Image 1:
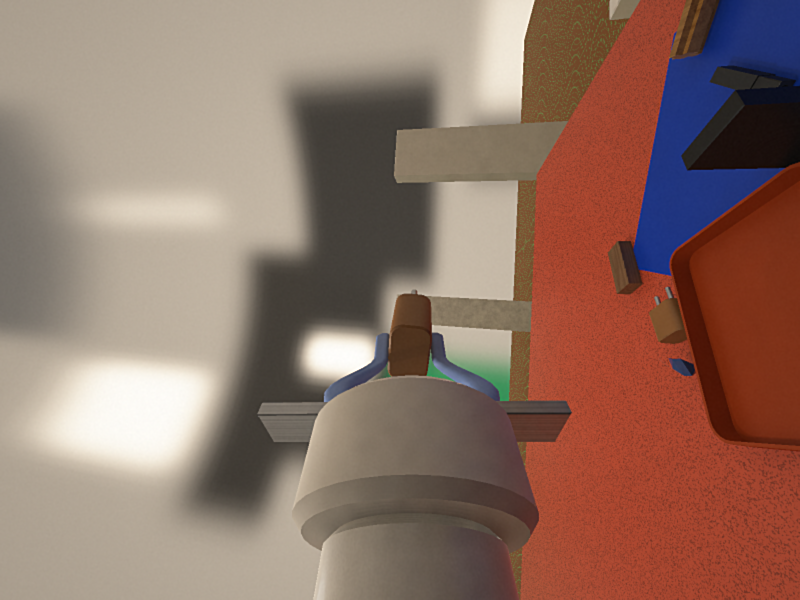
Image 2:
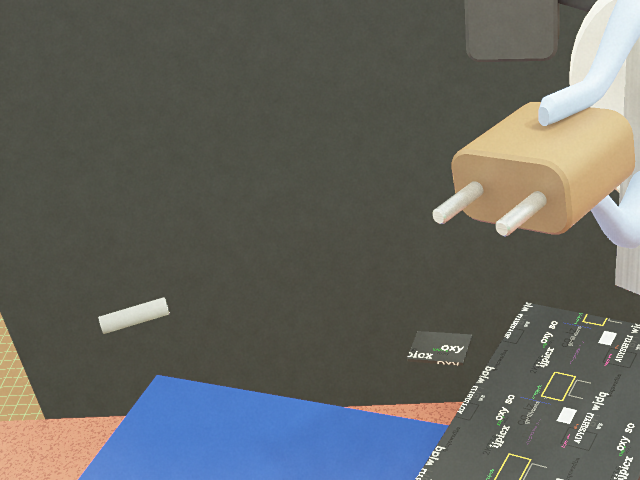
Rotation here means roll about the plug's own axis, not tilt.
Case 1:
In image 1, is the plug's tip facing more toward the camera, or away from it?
Away

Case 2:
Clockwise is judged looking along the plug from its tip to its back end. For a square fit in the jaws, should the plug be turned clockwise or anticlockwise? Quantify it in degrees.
5° clockwise

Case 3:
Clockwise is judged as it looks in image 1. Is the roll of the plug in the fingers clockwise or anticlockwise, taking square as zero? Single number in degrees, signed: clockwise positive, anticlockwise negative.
5
